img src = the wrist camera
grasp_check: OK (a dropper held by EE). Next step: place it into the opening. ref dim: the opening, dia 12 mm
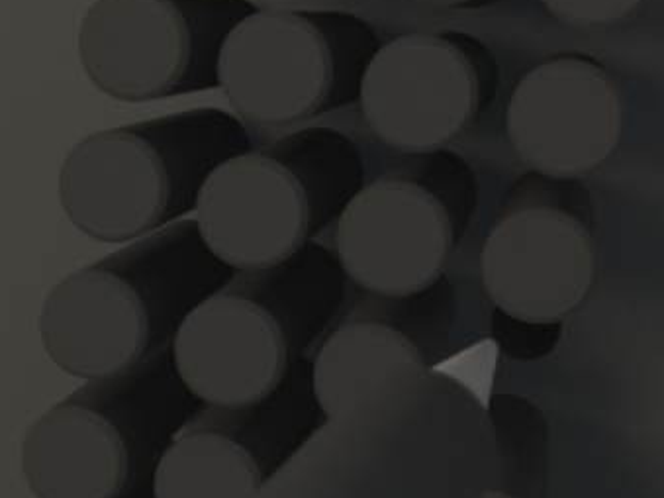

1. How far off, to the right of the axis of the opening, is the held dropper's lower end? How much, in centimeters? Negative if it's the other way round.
-0.28
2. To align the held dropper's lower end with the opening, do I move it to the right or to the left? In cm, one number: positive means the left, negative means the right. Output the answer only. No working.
-0.28
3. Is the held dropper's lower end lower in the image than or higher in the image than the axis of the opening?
higher
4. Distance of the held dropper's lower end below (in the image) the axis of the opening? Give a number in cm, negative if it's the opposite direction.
-1.11
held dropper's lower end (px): [488, 348]
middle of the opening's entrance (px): [525, 325]
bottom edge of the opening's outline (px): [525, 360]
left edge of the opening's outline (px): [490, 324]
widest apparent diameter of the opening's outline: 71 px
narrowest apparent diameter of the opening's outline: 69 px
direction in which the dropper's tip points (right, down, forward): [0.24, -0.12, 0.96]
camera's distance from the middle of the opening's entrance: 27.6 cm
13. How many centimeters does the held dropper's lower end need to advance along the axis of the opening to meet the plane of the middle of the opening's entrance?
Can't tell exactly when looking along the axis: about 5.00 to 7.90 cm. A side view would settle it.
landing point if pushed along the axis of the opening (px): [510, 261]
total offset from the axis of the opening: 1.14 cm
